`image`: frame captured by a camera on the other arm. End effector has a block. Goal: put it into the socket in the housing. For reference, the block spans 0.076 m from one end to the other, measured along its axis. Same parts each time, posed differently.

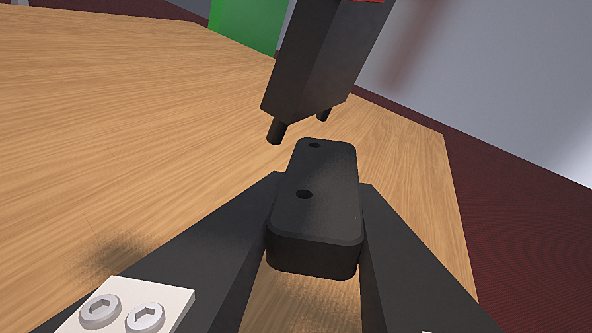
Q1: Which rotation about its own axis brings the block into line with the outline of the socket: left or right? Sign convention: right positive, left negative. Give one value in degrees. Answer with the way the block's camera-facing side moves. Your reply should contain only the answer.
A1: 18
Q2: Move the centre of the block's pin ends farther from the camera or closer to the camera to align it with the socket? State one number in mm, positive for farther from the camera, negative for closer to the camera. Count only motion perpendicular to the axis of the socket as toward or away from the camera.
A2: -0.5
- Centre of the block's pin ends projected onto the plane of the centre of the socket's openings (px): (297, 163)

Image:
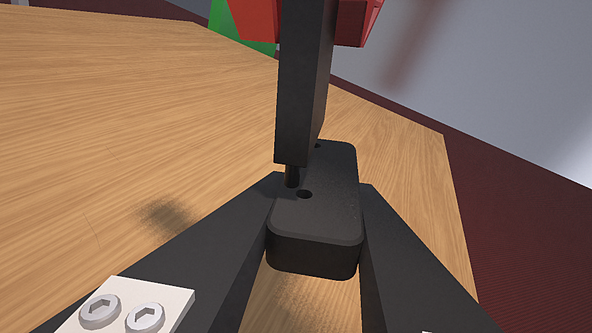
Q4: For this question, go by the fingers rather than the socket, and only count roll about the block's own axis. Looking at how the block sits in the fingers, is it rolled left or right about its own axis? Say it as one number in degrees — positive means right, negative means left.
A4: 24
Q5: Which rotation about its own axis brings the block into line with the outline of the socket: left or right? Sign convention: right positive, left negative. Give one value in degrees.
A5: 3
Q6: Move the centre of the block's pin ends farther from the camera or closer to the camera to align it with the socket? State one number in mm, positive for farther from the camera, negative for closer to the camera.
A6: -0.3
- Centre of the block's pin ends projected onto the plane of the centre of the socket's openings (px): (301, 164)
